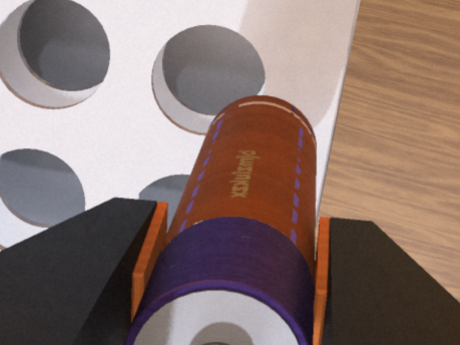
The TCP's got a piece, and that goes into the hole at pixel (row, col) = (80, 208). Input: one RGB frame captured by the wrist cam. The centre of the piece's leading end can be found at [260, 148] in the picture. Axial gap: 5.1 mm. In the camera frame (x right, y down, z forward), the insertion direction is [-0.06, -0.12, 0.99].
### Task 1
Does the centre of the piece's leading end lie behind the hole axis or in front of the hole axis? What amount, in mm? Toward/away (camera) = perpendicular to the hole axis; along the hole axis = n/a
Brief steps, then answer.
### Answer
Leading end at [260, 148], hole at [208, 80]
Gap along the axis ≈ 5.1 mm
Pushed straight in, it lands at [261, 140]
Its miss has a component of 46.7 px away from the viewer
Scale that way ≈ 5.1 px/mm
Offset = 46.7 / 5.1 = 9.2 mm
Final answer: Behind, 9.2 mm
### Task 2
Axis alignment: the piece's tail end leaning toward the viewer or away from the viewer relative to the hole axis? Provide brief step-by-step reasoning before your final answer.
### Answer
If it were straight, the piece would be seen about 17° from end-on
It's seen about 20° from end-on
Its tail end leans 20 - 17 = 3° away from the viewer, so its leading end points toward the viewer
Final answer: Away
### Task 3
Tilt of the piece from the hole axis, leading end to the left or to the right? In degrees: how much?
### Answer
Right, 1°
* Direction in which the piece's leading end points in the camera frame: [-0.02, -0.16, 0.99]
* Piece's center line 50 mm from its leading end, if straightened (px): [248, 264]
